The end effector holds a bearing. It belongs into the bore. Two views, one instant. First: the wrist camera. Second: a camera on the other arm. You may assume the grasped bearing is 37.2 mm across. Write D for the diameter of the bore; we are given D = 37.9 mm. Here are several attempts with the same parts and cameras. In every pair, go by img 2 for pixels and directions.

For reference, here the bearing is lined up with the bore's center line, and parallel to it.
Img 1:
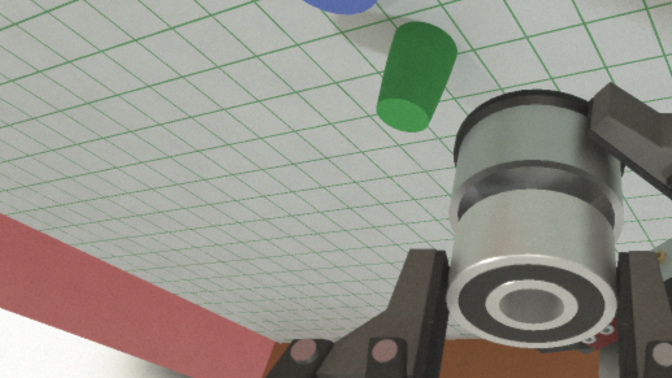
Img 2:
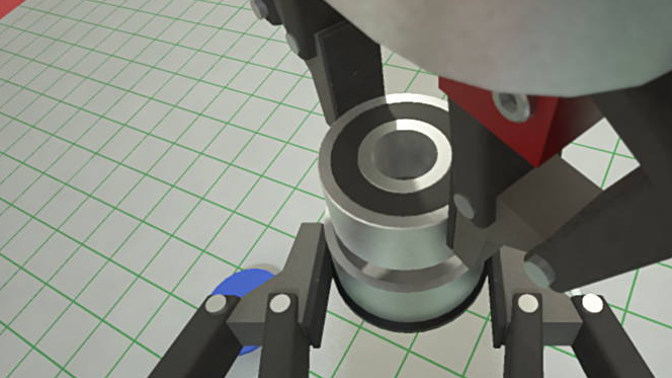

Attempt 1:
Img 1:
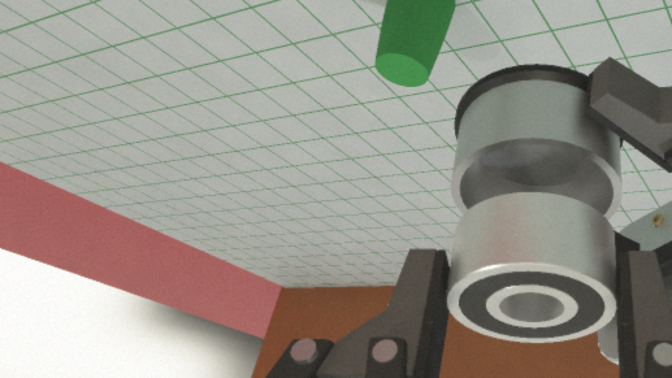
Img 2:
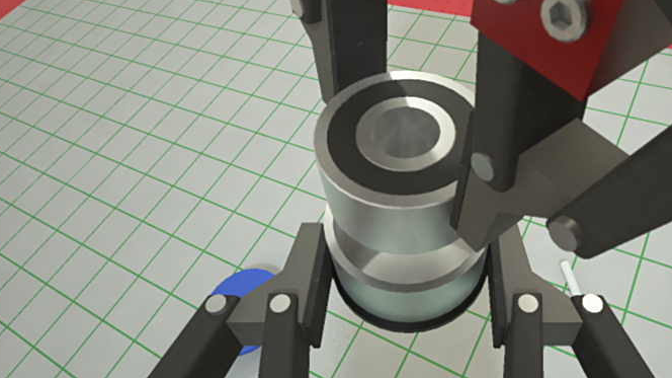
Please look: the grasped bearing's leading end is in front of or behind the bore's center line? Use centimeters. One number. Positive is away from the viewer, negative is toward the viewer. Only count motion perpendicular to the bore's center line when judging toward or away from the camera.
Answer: 0.00

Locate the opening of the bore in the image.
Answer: (408, 213)

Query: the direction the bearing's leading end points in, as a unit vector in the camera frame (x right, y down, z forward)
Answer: [-0.02, 0.61, 0.79]

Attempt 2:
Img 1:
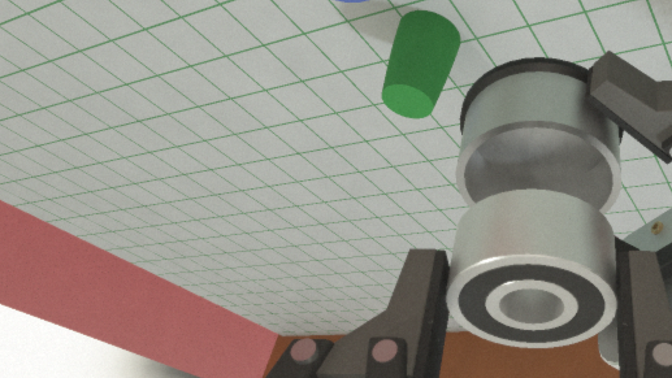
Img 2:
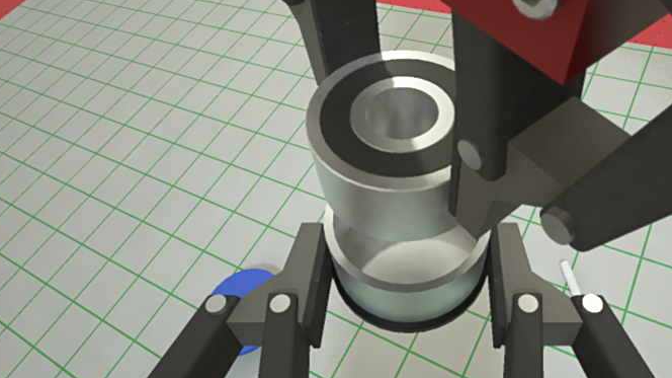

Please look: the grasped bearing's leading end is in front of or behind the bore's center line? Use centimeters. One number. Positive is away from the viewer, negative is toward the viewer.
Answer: 0.00

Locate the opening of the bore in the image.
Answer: (408, 213)

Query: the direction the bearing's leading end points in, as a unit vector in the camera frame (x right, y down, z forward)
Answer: [-0.02, 0.61, 0.80]

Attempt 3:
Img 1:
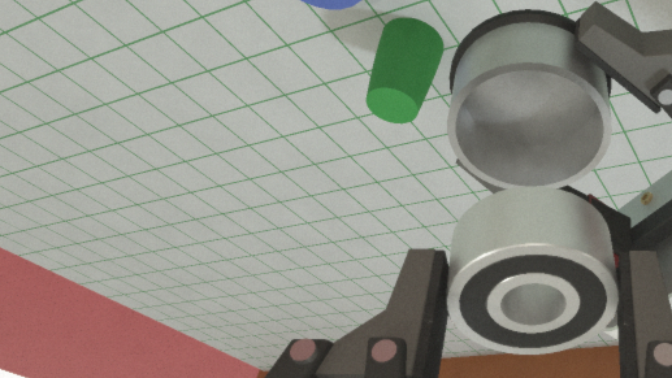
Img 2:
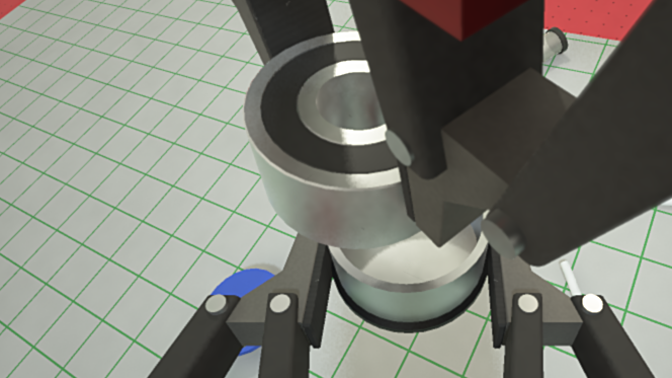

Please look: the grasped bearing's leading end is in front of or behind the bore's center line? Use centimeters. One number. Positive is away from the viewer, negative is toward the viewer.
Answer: -0.60

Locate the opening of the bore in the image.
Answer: (408, 213)

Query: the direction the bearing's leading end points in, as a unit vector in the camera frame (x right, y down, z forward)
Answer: [-0.09, 0.61, 0.79]
